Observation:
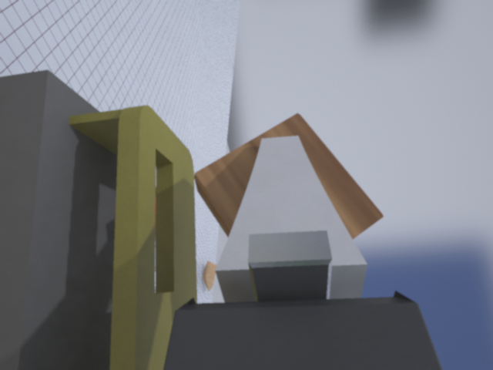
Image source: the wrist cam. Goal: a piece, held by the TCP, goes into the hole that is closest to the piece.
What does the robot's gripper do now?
Tilt the piece's tail end 27.6 degrees toward the bottom of the picture and 19.4 degrees toward the viewer, pivoting on its leading end. Turn it 2.4 degrees anticlockwise, as seen from its tail end. Shift the piece 7.3 mm toward the top of the picture and 1.9 mm away from the viewer. Then slide it straight in.
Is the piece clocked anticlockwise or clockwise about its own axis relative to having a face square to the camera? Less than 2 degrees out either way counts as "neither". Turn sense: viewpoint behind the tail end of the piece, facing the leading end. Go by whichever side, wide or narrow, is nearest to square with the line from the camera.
Clockwise
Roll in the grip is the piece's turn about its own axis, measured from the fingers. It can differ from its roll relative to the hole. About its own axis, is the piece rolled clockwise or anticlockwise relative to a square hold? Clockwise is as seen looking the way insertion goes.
Anticlockwise
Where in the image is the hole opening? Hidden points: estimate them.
(165, 220)
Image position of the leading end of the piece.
(230, 237)
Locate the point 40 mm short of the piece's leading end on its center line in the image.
(324, 175)
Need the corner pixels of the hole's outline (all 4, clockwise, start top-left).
(155, 148), (173, 163), (174, 291), (154, 294)
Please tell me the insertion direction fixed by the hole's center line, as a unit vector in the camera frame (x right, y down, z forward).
[-0.99, 0.10, 0.12]
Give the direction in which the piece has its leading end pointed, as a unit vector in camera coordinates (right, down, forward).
[-0.82, 0.51, -0.25]
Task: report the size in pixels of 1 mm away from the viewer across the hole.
1.1
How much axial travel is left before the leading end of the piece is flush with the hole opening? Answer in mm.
22.7 mm
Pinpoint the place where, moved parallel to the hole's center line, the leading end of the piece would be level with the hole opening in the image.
(164, 242)
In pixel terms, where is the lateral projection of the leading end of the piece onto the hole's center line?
(230, 215)
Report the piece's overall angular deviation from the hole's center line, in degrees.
33.3 degrees
